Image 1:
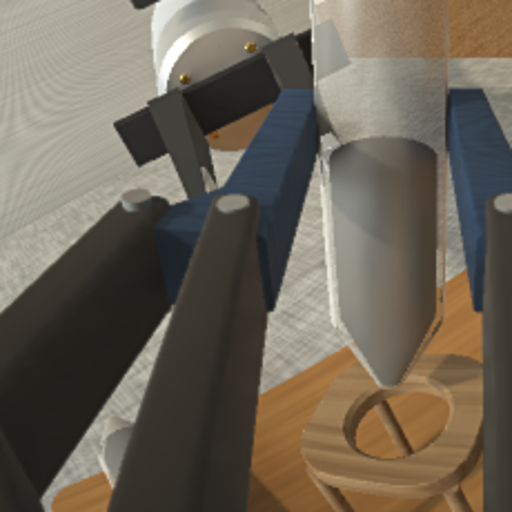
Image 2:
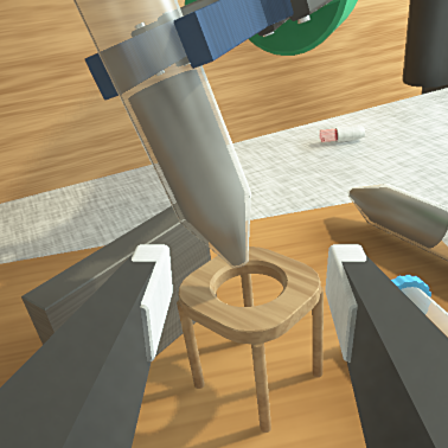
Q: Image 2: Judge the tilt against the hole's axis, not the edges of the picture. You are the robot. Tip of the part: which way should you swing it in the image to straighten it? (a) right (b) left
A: b

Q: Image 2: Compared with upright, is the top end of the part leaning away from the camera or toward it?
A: away

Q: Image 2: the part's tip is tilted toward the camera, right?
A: yes

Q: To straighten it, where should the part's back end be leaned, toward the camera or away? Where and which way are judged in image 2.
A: It should be leaned toward the camera.

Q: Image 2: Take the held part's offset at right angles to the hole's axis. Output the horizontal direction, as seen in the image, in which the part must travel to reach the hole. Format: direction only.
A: right

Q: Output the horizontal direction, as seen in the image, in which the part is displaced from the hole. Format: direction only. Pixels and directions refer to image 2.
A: left

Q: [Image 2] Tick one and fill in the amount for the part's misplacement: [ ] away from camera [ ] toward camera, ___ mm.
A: Toward camera, 3 mm

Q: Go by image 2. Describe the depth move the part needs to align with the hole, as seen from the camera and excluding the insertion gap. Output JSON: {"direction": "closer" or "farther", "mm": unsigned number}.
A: {"direction": "farther", "mm": 3}

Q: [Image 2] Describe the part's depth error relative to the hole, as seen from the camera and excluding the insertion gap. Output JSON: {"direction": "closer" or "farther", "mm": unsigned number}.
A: {"direction": "closer", "mm": 3}
